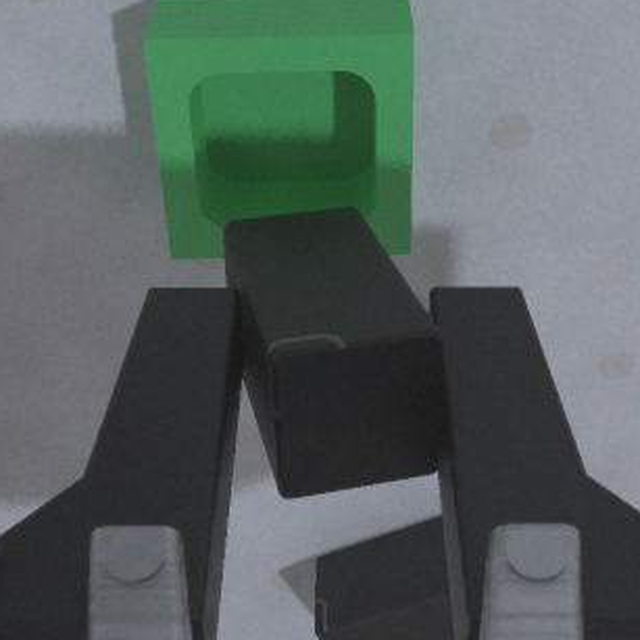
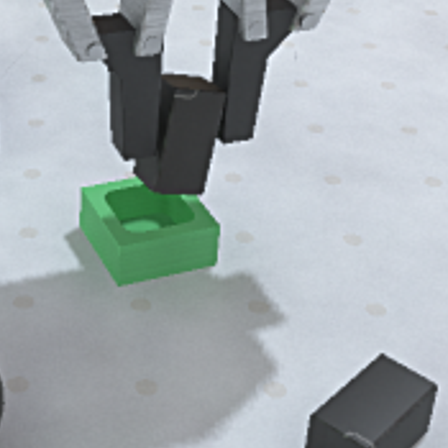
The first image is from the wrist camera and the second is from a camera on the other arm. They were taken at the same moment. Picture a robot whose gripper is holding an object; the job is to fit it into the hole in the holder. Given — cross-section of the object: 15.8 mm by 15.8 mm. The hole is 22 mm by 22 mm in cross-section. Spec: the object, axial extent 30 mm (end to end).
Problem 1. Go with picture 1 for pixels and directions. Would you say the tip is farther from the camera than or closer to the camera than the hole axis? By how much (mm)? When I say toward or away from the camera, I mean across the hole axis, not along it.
Farther, 8.5 mm
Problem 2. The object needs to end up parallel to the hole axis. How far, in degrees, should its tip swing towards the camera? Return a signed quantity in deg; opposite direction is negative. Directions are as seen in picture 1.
+11
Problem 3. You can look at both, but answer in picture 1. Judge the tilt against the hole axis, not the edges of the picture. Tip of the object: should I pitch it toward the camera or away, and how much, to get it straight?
Toward, 11°
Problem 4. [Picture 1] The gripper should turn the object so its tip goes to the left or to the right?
So the tip goes to the right.
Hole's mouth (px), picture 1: (285, 153)
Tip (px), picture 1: (294, 274)
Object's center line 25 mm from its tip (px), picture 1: (347, 389)
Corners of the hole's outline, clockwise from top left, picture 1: (185, 73), (375, 69), (376, 227), (201, 230)
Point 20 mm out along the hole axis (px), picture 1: (278, 251)
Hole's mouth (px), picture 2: (149, 206)
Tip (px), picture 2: (167, 184)
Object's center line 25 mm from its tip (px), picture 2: (186, 99)
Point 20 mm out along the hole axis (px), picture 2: (152, 147)
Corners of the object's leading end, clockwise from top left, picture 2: (130, 172), (180, 175), (204, 196), (153, 194)
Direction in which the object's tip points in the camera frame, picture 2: [-0.18, 0.95, 0.25]
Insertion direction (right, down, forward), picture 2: [-0.02, 0.87, 0.49]
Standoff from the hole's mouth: 12.7 mm
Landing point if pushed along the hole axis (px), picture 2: (164, 222)
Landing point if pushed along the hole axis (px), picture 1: (297, 213)
